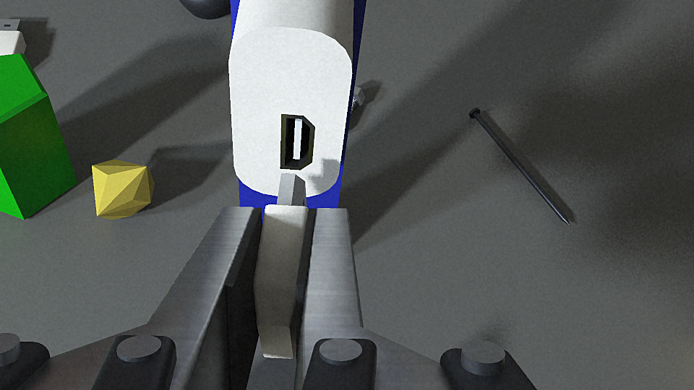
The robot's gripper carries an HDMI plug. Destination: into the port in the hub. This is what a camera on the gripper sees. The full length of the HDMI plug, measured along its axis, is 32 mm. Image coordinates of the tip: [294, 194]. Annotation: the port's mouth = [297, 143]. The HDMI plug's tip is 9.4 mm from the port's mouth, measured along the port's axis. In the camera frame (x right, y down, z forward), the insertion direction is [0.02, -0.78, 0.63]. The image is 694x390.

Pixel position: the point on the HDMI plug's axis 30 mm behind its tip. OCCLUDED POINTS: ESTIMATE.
[277, 334]

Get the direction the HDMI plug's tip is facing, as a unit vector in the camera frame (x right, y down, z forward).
[0.06, -0.80, 0.60]

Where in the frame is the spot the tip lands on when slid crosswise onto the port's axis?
[294, 179]

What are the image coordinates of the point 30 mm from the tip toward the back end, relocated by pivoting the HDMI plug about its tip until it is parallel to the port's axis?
[283, 332]

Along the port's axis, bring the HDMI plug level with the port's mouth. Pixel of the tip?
[298, 159]

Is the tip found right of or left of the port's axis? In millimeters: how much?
0 mm

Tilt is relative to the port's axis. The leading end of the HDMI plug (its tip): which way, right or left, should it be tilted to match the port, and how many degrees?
Left, 2°

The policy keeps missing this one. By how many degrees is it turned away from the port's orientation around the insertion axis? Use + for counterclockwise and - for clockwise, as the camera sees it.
5°

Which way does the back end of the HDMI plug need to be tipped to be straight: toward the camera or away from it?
The back end needs to be tipped toward the camera.

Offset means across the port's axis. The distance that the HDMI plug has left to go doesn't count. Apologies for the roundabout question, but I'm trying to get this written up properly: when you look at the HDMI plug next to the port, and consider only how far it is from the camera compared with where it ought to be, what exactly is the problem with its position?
It's too far from the camera

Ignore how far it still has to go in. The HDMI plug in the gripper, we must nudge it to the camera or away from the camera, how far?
To the camera, 5 mm.
